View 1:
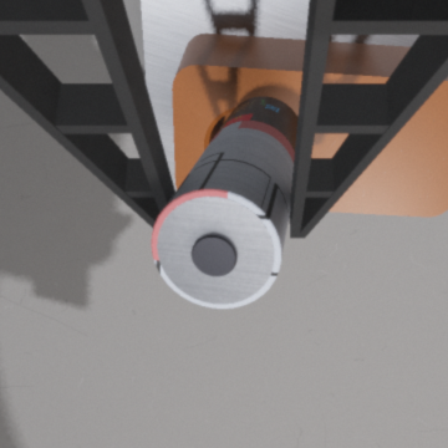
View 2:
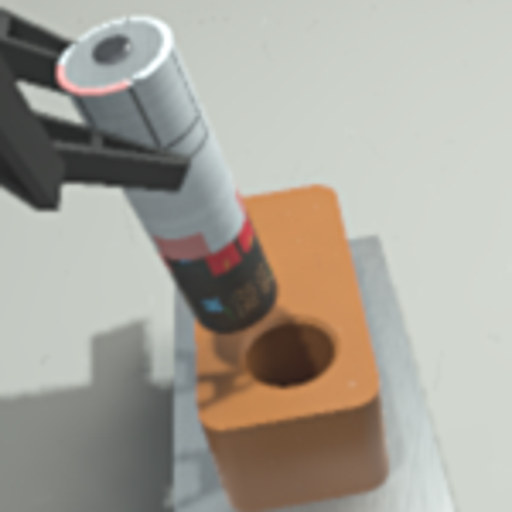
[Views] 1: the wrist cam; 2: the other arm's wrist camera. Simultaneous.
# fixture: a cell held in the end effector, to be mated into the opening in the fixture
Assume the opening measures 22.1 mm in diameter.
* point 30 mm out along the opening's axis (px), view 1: (243, 197)

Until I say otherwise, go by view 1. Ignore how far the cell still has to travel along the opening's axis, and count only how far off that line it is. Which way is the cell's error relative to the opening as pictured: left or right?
Right

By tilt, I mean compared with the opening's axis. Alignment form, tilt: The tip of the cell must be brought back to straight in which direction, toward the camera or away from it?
The tip must be brought back 8° toward the camera.

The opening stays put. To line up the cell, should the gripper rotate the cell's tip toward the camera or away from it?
Rotate the tip 8° toward the camera.

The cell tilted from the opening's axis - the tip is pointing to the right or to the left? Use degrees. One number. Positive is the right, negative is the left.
7

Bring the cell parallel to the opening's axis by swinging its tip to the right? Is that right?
no
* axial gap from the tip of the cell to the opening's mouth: 15.2 mm
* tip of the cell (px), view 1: (263, 137)
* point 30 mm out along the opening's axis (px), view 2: (269, 255)

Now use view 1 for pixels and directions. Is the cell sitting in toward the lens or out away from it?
in

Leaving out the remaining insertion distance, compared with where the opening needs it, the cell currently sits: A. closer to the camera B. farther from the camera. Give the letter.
A
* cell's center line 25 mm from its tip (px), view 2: (199, 227)
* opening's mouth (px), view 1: (246, 147)
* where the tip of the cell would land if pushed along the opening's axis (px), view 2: (247, 344)
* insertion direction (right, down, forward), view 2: [0.11, 0.72, 0.68]
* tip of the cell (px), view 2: (235, 299)
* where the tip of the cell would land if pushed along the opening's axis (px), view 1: (263, 115)
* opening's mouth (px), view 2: (289, 350)

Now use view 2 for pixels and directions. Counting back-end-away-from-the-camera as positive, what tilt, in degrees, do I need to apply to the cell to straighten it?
6 degrees

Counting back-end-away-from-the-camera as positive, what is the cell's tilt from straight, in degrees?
-6 degrees
